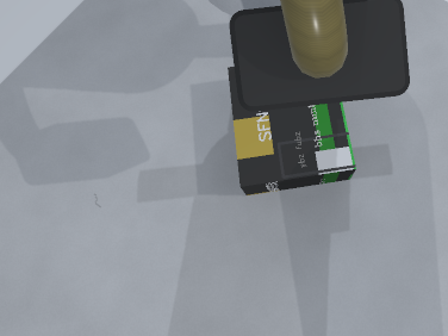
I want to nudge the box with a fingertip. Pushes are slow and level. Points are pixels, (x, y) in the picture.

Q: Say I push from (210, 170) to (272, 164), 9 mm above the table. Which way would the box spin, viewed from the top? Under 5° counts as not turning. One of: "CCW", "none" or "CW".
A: CCW

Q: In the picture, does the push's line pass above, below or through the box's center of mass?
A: Below it

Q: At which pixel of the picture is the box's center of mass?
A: (289, 124)

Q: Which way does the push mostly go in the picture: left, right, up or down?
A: right
